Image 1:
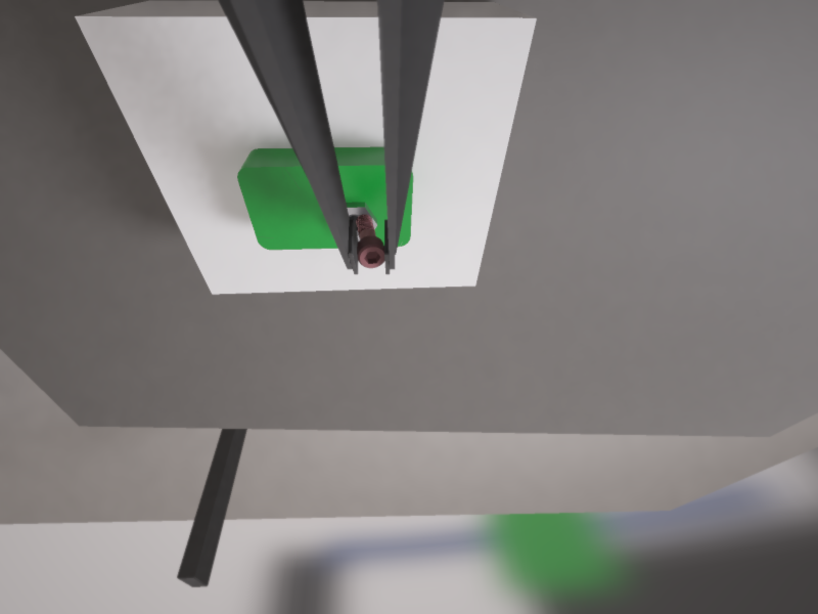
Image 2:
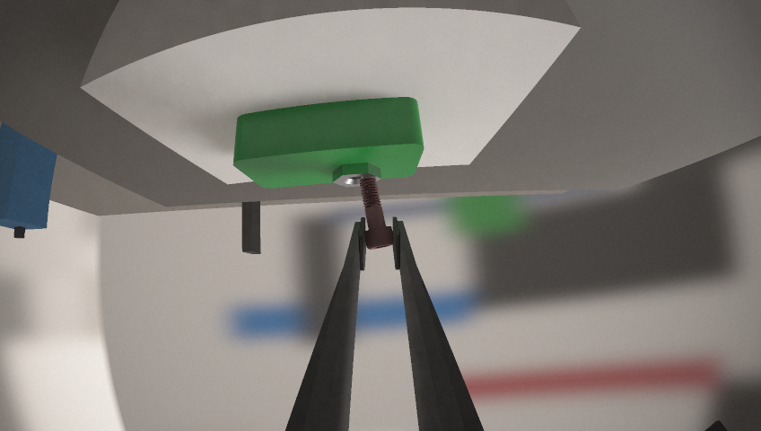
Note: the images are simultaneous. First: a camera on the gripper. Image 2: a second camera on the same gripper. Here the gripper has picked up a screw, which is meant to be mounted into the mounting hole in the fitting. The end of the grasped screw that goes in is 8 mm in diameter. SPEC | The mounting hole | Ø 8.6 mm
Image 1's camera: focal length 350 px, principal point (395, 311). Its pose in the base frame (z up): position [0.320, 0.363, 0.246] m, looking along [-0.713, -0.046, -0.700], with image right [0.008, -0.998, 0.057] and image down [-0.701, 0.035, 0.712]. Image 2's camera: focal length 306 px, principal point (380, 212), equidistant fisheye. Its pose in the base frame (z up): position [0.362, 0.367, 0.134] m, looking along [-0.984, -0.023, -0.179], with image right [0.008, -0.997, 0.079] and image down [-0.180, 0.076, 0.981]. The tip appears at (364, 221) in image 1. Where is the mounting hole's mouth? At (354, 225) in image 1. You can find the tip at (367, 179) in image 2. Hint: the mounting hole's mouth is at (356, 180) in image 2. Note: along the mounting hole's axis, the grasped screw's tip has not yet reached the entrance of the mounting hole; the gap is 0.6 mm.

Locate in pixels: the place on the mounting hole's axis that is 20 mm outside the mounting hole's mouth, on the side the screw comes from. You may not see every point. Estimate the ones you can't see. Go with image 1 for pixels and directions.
(353, 249)

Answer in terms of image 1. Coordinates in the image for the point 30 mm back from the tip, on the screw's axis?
(372, 256)

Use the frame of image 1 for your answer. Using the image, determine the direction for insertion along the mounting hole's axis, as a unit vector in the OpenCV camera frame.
[-0.06, -0.71, 0.70]

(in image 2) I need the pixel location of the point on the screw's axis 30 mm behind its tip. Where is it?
(380, 244)

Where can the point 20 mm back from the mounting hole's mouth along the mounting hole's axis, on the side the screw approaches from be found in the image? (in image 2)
(359, 223)

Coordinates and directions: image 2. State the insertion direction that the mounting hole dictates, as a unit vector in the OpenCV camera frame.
[-0.08, -0.98, 0.18]

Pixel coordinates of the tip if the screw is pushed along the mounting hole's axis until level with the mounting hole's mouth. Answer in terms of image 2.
(367, 178)

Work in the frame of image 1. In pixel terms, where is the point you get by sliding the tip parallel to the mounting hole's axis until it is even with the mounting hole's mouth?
(364, 220)

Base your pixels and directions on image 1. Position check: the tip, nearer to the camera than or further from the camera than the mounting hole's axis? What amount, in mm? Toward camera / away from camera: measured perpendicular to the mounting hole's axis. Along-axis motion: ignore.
Nearer, 3.2 mm

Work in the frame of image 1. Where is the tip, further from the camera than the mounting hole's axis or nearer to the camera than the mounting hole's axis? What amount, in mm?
Nearer, 3.2 mm

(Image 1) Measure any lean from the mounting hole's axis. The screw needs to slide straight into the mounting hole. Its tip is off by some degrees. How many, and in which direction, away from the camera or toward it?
2 degrees, away from the camera.

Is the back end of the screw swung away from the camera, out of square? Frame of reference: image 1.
No

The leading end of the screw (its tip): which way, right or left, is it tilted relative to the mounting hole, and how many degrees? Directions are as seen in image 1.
Left, 7°

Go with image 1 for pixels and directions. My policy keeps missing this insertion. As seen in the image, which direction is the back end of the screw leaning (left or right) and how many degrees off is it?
Right, 7 degrees
